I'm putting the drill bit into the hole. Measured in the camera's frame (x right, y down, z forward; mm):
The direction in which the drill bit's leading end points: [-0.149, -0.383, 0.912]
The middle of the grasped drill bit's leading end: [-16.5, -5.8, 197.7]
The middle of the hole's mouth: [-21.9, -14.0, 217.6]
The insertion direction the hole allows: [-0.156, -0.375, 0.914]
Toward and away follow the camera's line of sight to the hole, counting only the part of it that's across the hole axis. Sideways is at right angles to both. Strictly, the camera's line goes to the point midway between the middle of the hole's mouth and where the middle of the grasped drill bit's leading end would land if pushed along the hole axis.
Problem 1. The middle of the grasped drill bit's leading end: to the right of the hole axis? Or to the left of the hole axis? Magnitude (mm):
2.0 mm right
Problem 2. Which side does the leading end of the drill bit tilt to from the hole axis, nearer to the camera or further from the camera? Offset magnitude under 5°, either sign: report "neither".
neither
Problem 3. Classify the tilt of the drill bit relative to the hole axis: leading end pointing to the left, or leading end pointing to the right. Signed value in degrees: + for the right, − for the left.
0
